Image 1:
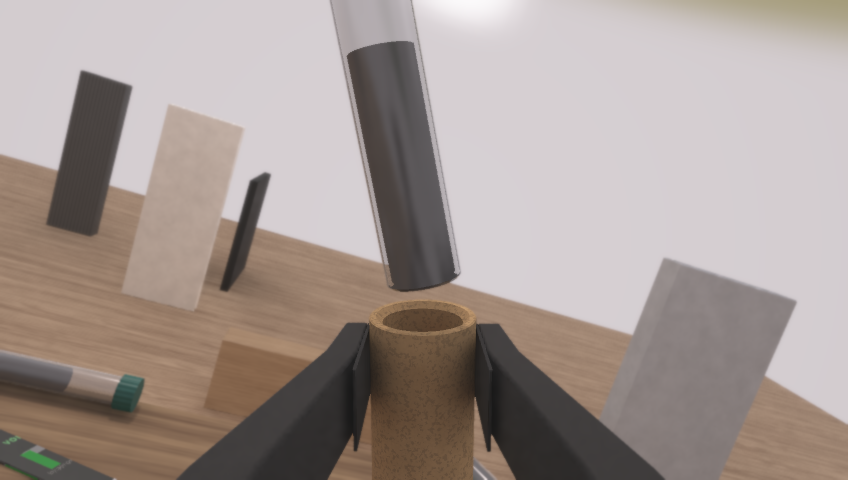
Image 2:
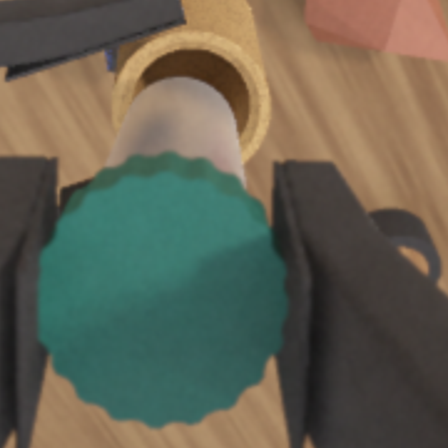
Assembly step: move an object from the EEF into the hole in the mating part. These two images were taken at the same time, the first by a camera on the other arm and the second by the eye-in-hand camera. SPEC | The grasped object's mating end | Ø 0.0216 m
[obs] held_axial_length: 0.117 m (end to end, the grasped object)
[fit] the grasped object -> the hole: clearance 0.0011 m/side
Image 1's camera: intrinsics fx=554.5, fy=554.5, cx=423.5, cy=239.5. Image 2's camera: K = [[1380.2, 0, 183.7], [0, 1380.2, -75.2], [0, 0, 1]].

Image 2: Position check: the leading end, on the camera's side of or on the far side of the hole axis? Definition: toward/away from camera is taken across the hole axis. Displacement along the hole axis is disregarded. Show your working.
Image 2: leading end at (179, 133), hole at (190, 108)
Image 1: leading end at (424, 281), hole at (422, 315)
Let g be the gap along the axis, d the offset away from image 2's camera, and s the offset to the right in image 2
s ≈ -2.3 mm
In image 2 it looks 4.6 mm out along the axis: 0.31 g + 0.95 d + 0.01 s = 4.6
In image 1 it looks 9.5 mm out along the axis: 0.95 g - 0.09 d + 0.31 s = 9.5
Solving: g = 10.9 mm, d = 1.3 mm
=> Far side
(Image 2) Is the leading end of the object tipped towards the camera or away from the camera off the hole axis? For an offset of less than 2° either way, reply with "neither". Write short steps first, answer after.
If it were straight, the object would be seen about 19° from end-on
It's seen about 9° from end-on
Its rear end leans 19 - 9 = 10° towards the camera, so its leading end points away from the camera
=> Away
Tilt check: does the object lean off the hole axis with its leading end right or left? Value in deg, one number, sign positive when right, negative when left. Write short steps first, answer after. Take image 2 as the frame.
Leading end at (179, 133)
50 mm back along its center line: (174, 182)
If it were straight, that would be at (180, 242)
The difference has a component of 5.2 px left
At about 6.51 px/mm, that's 5.2 / 6.51 = 0.8 mm
Its rear end leans asin(0.8 / 50) = 1° that way, so its leading end points right
=> 1
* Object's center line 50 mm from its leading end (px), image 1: (390, 105)
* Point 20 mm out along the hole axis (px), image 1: (422, 248)
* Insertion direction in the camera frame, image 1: [0.00, 0.98, 0.19]
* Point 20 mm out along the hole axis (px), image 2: (192, 143)
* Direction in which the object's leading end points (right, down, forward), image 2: [0.01, 0.00, 1.00]
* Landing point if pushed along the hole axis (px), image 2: (179, 114)
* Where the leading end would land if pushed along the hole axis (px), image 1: (424, 317)
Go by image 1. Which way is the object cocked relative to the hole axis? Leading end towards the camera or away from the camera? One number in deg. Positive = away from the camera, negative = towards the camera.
-2
